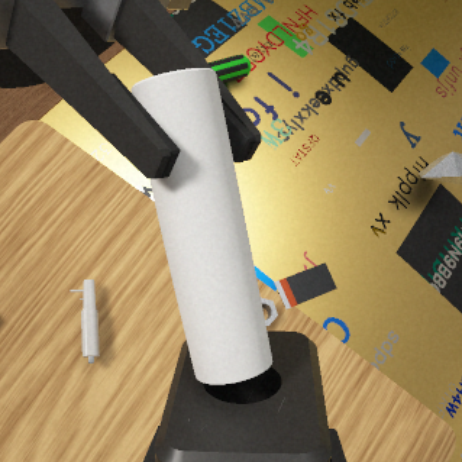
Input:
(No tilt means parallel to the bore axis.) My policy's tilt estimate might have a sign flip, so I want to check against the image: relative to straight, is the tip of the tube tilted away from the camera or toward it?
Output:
The tip is tilted toward the camera.
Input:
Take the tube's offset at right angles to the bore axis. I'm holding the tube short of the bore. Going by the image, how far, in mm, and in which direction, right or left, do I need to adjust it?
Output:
2 mm, right
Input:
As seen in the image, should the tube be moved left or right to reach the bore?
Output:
Right
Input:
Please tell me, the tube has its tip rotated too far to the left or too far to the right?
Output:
Too far to the right.
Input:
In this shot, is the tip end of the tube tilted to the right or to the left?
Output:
It's tilted to the right.
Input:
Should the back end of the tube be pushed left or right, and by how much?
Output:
Right, 11°
